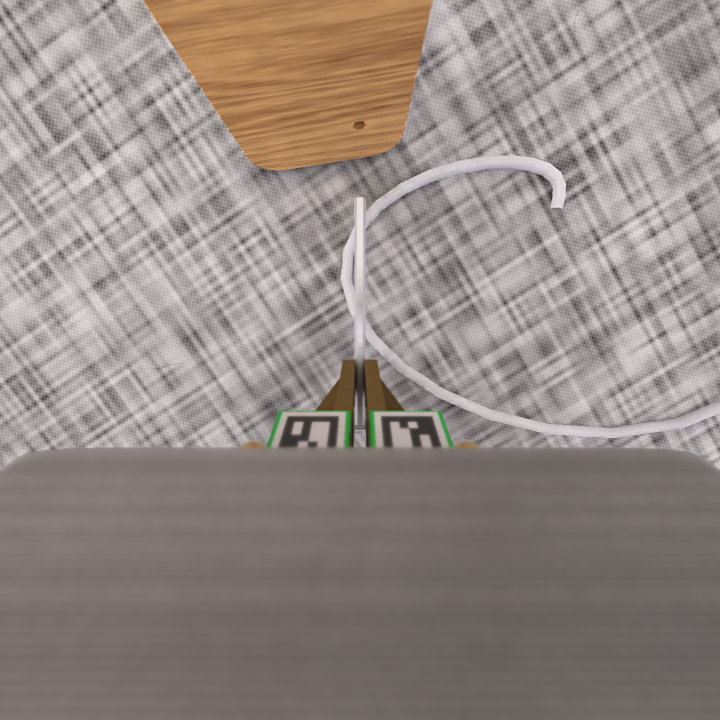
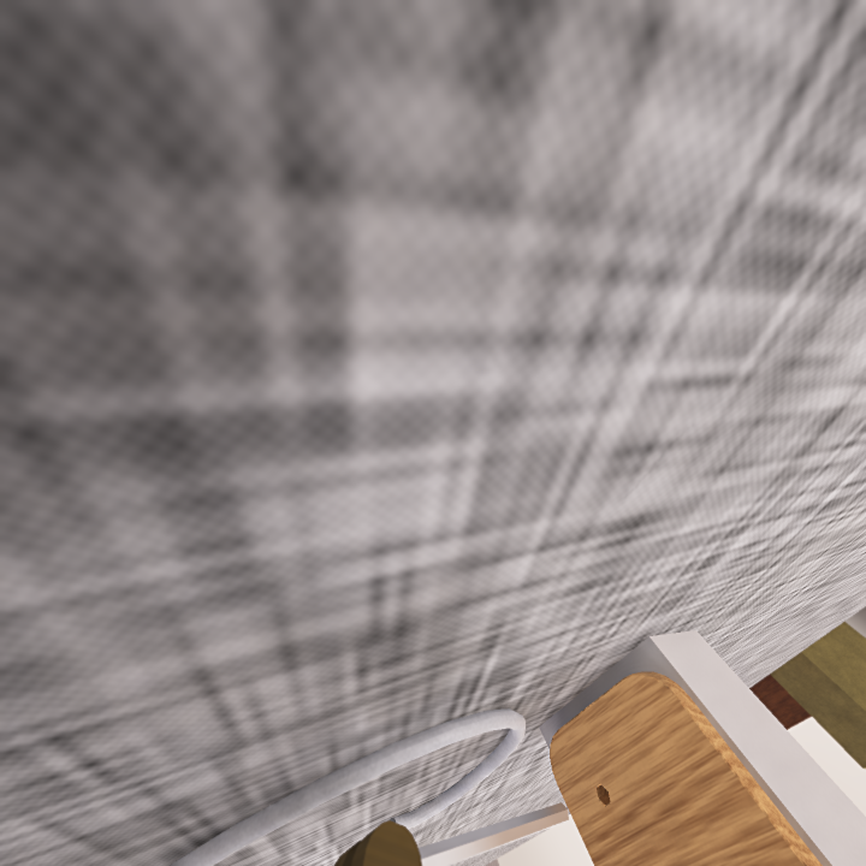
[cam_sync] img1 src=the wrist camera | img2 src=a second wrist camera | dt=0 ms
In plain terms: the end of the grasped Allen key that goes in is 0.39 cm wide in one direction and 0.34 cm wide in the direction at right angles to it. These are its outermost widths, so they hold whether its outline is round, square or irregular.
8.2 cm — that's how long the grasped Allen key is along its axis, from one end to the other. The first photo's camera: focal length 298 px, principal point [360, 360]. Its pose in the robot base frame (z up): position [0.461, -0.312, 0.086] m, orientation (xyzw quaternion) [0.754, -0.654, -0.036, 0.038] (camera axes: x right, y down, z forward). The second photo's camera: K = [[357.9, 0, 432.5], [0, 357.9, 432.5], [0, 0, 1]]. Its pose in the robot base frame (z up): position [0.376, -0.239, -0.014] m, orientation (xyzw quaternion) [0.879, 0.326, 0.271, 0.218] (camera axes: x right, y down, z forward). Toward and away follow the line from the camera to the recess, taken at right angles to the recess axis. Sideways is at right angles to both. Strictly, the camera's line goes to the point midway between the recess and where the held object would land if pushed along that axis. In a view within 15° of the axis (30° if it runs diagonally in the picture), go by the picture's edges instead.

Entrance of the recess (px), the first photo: [359, 126]
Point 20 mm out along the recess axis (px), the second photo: [561, 817]

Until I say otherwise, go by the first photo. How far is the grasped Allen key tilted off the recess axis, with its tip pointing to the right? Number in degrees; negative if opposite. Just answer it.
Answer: 9

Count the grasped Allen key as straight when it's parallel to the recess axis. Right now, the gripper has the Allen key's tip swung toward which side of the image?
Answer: Right
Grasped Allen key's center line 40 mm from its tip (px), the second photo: [456, 849]
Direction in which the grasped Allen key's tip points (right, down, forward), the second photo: [0.75, 0.38, 0.54]
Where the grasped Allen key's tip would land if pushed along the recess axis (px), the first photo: [350, 128]
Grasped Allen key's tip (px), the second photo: [563, 812]

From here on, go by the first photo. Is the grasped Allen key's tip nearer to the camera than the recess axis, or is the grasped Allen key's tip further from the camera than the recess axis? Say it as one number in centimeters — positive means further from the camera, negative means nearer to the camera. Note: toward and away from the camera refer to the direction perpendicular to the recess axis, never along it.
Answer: 0.0

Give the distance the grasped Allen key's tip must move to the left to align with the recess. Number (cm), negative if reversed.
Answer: -0.3

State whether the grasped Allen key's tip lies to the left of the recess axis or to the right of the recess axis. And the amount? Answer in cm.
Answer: Left, 0.3 cm
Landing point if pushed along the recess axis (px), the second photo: [608, 788]
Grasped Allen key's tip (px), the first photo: [359, 198]
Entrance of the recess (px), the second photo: [602, 795]
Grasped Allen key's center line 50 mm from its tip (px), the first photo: [359, 347]

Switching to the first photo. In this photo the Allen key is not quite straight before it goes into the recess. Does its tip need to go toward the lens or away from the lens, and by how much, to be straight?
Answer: Away from the lens, 2°
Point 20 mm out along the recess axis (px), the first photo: [368, 190]

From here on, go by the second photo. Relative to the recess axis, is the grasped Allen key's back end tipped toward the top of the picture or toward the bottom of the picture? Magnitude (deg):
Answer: Up, 3 degrees

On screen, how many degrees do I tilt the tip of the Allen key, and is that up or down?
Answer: 3°, up

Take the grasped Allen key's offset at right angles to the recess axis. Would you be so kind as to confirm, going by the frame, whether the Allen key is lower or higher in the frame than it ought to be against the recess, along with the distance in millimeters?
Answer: Higher, 1 mm

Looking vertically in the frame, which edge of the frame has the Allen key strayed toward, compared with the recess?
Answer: The top edge
